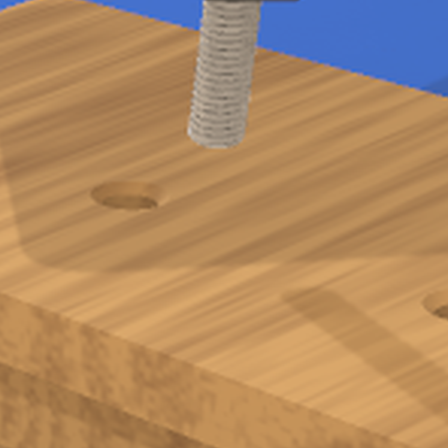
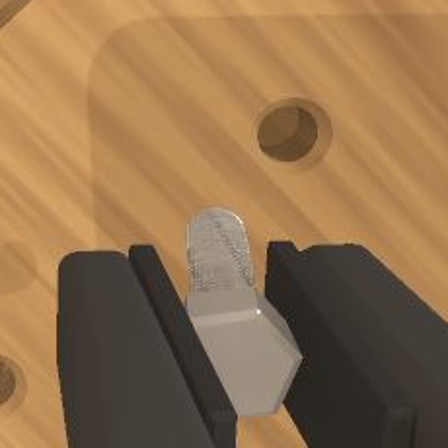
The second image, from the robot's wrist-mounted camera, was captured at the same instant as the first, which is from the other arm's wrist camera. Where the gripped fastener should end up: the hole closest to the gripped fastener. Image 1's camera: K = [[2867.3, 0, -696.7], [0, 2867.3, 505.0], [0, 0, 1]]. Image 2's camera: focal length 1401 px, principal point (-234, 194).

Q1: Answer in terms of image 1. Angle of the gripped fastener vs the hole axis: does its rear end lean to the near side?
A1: yes
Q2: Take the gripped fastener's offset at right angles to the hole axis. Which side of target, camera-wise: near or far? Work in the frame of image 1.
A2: Near.
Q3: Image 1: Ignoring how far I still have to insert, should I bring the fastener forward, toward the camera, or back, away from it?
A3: I should bring it back.
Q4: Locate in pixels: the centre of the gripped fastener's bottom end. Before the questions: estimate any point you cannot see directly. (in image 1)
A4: (216, 135)
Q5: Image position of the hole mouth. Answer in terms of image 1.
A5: (130, 195)
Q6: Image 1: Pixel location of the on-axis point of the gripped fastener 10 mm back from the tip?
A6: (228, 37)
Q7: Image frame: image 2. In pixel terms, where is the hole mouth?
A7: (290, 137)
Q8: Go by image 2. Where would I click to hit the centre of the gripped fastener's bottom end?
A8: (215, 234)
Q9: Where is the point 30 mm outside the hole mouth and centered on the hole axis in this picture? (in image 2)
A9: (415, 251)
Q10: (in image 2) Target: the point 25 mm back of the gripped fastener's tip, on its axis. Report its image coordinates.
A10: (230, 353)
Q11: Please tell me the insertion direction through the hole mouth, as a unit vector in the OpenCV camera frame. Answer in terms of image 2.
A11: [0.07, -0.30, 0.95]
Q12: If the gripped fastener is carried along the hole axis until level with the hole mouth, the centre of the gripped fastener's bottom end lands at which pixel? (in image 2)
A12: (192, 201)
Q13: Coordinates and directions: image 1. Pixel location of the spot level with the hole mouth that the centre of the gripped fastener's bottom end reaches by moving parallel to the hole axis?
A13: (208, 227)
